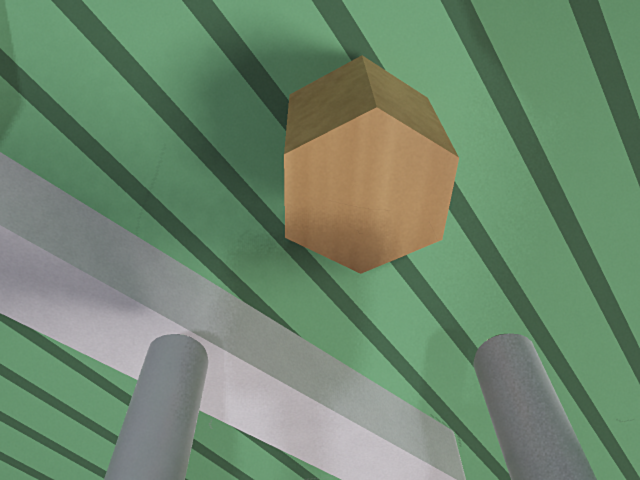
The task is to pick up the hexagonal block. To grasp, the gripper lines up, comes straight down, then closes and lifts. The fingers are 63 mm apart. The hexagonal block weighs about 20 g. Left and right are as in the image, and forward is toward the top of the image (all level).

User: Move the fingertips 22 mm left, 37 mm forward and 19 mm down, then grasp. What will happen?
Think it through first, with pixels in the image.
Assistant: Open fingertips: [101, 176] and [381, 177]
Their height above the table: 21 mm
Way in: a finger hits the hexagonal block at [401, 224].
Answer: A finger hits the hexagonal block on the way in.

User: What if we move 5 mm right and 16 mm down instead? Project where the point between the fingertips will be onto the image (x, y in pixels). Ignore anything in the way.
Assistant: [359, 306]

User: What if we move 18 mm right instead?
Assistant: [419, 351]
